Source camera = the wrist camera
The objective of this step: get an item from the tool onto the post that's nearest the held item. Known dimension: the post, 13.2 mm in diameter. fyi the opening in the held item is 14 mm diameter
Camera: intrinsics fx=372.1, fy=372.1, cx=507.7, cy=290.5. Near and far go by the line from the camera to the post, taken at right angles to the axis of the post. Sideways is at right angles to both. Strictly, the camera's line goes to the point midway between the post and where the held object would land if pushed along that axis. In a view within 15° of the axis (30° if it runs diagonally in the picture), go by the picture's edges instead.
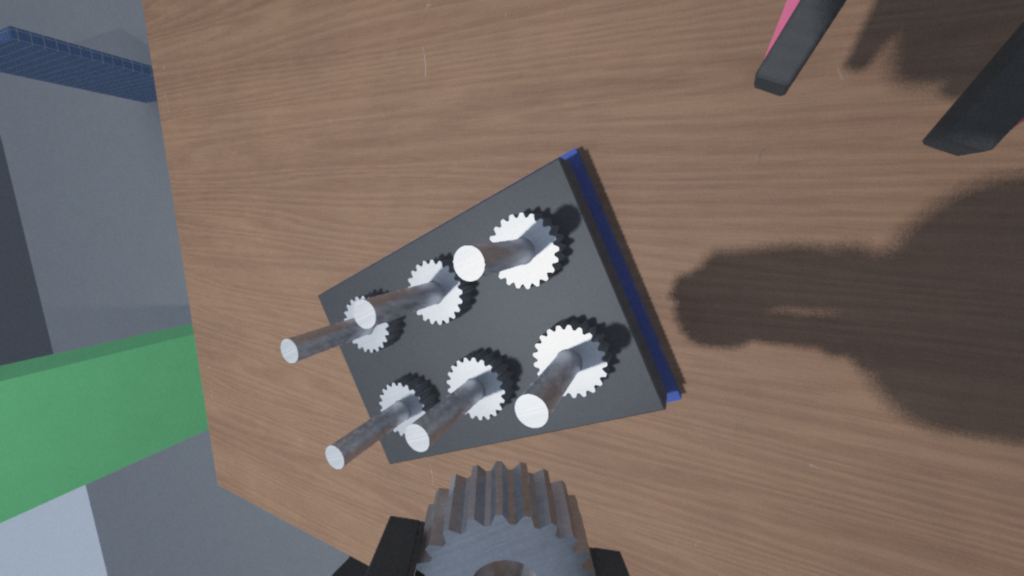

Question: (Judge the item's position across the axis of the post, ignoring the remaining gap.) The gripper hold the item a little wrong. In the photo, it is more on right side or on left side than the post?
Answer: Right side
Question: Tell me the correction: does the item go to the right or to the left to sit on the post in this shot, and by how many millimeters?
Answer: To the left, 11.2 millimeters
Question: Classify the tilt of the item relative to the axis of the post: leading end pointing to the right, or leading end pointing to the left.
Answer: left
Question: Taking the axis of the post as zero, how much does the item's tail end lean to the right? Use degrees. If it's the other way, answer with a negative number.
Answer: 26
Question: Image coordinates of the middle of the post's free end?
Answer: (531, 411)
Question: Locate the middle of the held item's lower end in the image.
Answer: (503, 523)
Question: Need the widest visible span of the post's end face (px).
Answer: 36 px
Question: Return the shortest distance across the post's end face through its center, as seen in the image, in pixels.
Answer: 29 px
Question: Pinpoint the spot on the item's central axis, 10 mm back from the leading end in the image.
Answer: (504, 565)
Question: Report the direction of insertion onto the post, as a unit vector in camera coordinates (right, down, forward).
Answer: [0.41, -0.18, 0.89]
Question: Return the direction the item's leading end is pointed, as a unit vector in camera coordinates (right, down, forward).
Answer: [-0.02, -0.31, 0.95]
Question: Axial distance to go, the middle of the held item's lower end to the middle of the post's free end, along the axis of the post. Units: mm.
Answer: 49.7 mm
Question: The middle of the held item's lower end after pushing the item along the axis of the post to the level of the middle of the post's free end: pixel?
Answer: (561, 422)
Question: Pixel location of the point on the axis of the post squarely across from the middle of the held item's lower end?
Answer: (461, 502)
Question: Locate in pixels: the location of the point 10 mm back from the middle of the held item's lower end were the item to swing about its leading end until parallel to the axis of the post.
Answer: (484, 557)
